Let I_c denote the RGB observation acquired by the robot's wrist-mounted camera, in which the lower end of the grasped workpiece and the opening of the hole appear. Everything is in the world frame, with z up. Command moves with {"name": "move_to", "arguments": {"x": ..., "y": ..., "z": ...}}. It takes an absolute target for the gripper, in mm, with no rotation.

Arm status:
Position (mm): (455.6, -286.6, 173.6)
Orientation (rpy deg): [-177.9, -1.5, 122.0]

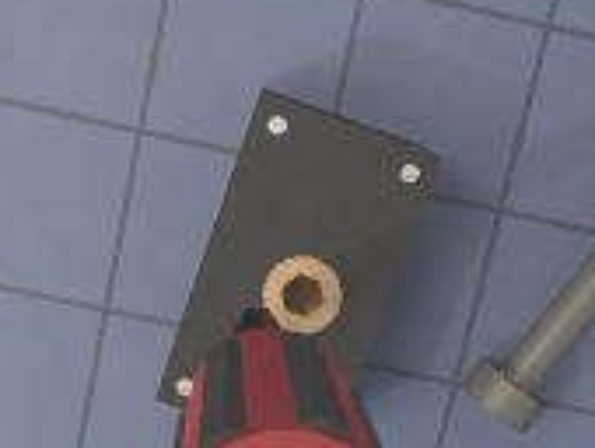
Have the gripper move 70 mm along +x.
{"name": "move_to", "arguments": {"x": 525.6, "y": -286.6, "z": 173.6}}
